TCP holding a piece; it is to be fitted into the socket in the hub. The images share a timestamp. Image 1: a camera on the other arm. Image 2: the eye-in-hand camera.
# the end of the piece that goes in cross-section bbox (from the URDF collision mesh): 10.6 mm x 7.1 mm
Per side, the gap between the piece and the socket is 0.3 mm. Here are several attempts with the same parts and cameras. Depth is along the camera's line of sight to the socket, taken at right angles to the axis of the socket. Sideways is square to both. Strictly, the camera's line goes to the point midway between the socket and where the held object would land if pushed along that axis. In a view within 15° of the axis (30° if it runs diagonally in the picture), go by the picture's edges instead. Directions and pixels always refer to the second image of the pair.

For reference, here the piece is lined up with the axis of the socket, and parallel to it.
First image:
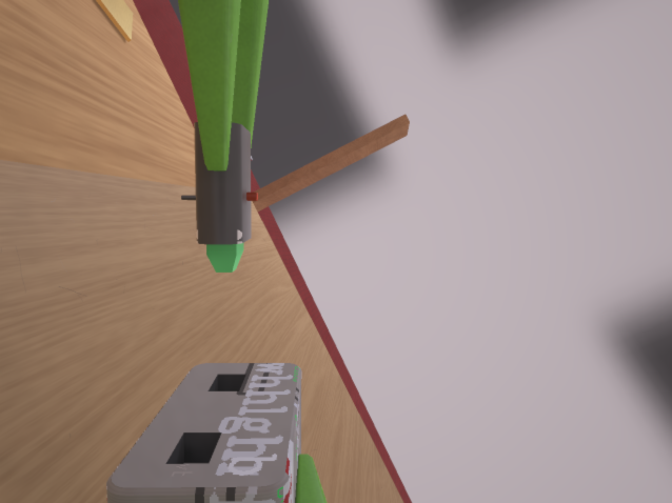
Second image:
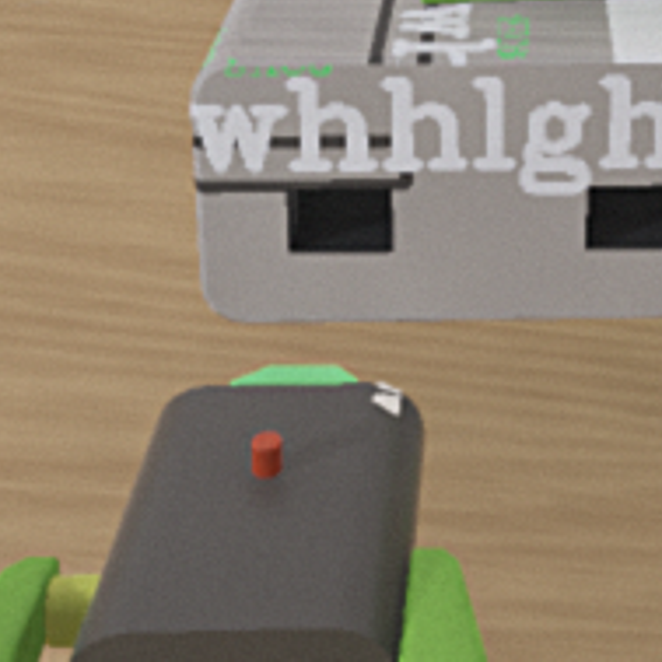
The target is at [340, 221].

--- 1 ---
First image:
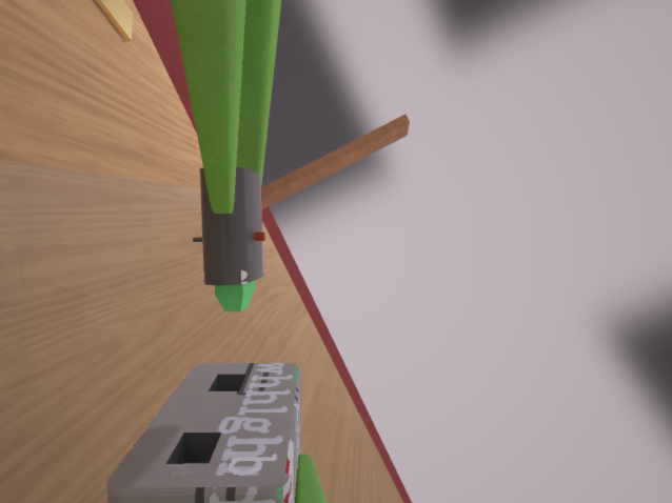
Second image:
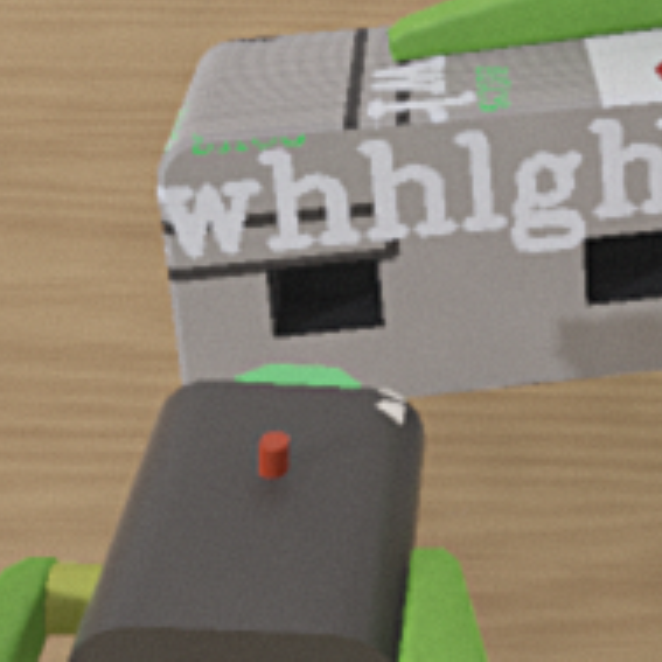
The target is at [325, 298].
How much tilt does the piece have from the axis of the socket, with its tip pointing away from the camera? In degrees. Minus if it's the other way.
-2
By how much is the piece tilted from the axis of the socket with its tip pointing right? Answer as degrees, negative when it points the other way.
3
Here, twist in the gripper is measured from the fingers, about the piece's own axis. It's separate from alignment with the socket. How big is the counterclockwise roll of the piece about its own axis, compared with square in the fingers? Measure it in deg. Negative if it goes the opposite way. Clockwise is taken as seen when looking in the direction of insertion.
-5
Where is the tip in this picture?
[303, 385]
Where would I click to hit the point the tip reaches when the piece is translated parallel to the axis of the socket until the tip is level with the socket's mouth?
[317, 277]

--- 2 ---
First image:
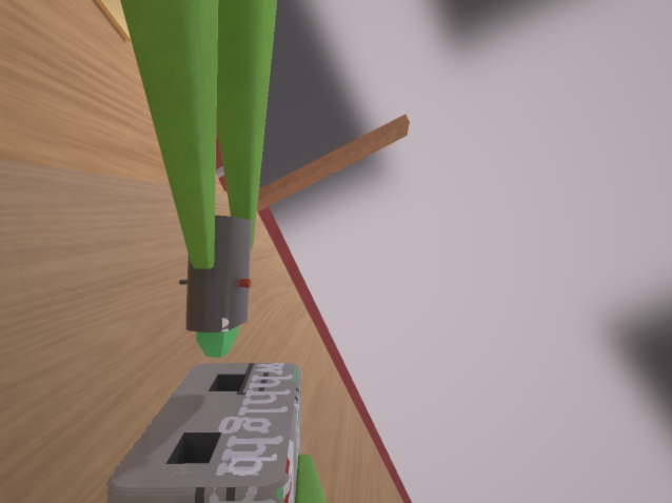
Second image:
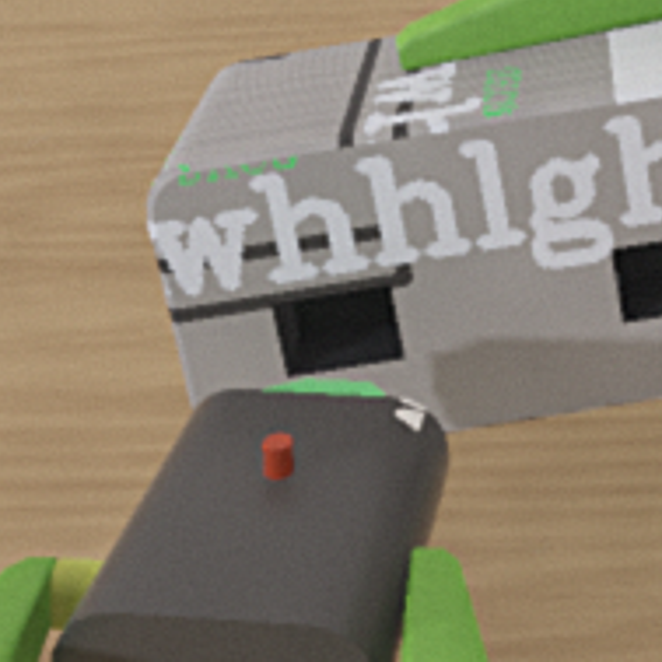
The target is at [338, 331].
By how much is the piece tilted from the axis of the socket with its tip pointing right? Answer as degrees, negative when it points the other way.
6
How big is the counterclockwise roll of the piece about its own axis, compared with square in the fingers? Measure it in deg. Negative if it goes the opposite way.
0
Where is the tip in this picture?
[338, 400]
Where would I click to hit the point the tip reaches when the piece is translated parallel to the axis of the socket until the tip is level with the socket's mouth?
[349, 354]

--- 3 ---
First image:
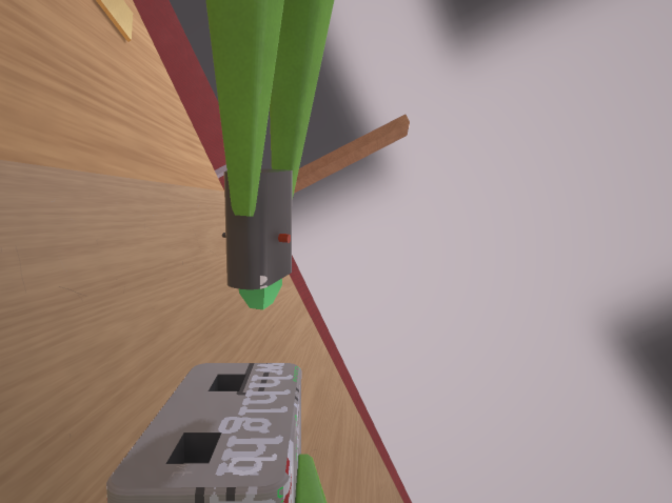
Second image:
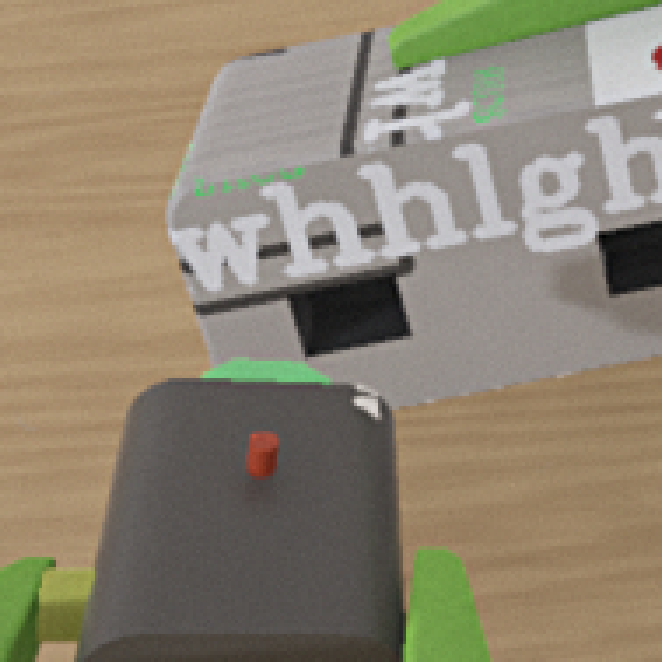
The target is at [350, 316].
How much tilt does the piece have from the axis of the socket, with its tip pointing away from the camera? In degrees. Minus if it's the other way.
3
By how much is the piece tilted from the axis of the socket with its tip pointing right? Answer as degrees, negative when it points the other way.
-5
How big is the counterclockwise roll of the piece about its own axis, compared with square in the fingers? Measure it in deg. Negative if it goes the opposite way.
-8
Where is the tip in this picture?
[265, 379]
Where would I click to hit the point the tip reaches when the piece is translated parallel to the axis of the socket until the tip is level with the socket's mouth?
[293, 254]

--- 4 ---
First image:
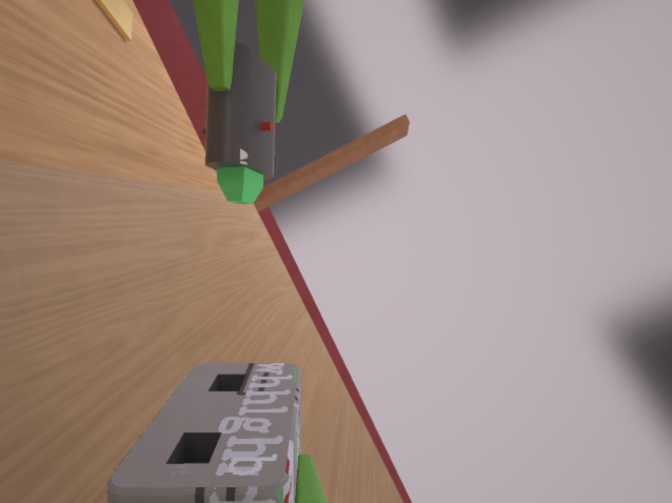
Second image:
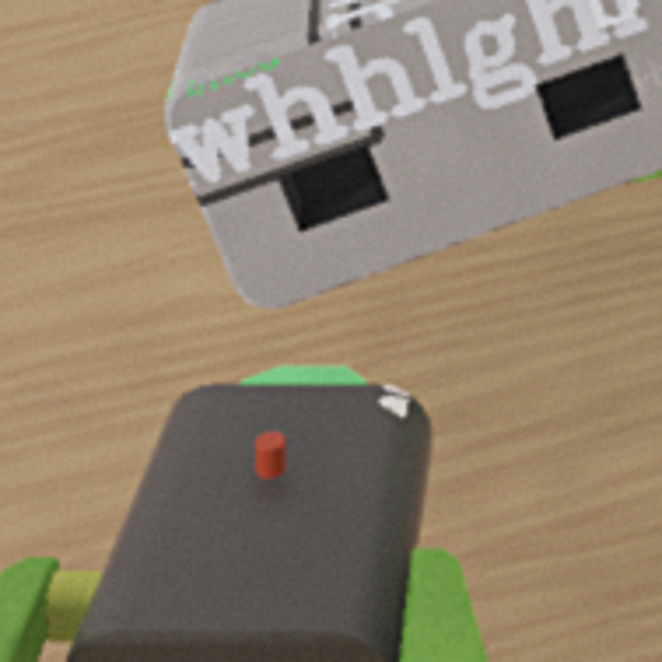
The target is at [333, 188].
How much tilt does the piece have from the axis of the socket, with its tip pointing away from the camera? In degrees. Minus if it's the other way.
-2
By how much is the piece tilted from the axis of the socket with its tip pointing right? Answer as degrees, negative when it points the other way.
8
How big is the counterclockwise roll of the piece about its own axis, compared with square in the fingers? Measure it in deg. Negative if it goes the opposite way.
0
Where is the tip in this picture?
[314, 385]
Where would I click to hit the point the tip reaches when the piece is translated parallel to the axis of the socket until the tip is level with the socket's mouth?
[324, 160]

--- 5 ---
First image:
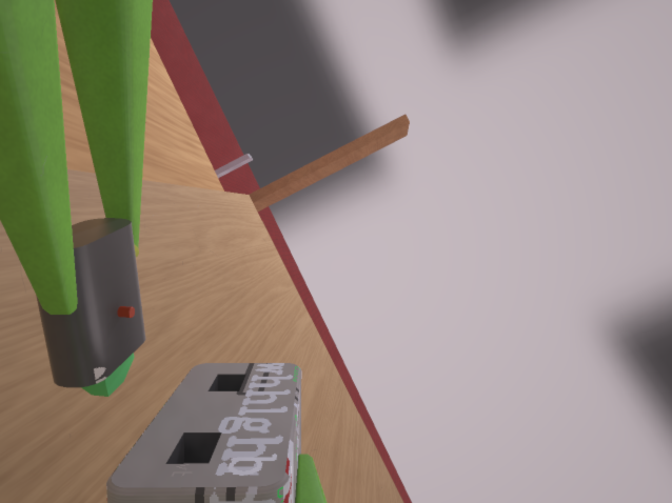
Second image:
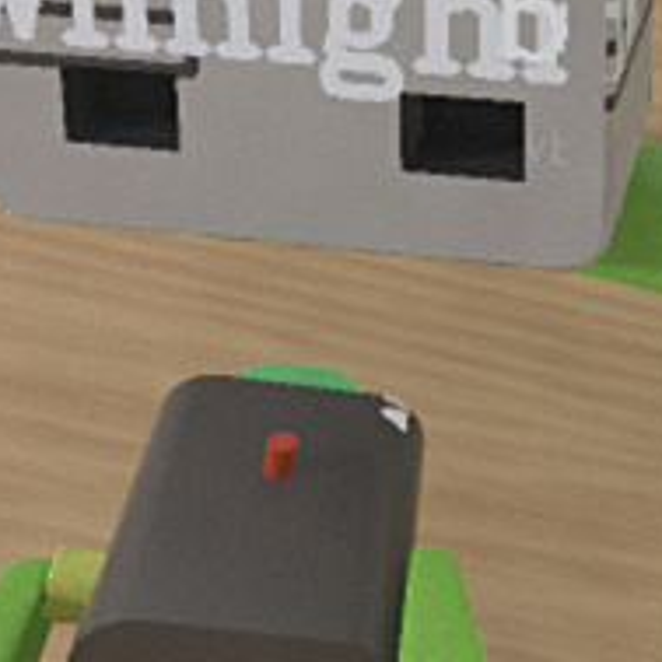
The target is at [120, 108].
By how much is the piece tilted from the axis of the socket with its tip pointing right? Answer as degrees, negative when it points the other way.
-10
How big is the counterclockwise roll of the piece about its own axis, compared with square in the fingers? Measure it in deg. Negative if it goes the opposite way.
-9
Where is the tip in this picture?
[303, 385]
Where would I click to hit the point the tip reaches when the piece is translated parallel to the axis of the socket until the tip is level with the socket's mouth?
[326, 344]
